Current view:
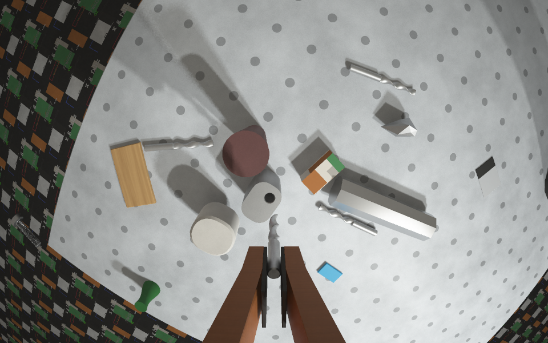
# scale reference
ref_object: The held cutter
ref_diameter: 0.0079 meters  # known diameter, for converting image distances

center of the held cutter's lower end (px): (273, 217)
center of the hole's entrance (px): (269, 198)
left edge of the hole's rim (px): (264, 197)
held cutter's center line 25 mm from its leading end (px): (273, 230)
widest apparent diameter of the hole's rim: 10 px
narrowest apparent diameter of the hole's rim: 10 px
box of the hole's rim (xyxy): [264, 193, 274, 202]
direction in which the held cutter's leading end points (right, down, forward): [0.00, -0.25, 0.97]
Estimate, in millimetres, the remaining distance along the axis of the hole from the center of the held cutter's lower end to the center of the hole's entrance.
Hard to tell at this size: roughly 23 to 51 mm. A closer look would help.
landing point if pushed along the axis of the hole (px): (273, 198)
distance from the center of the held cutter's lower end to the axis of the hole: 4.2 mm
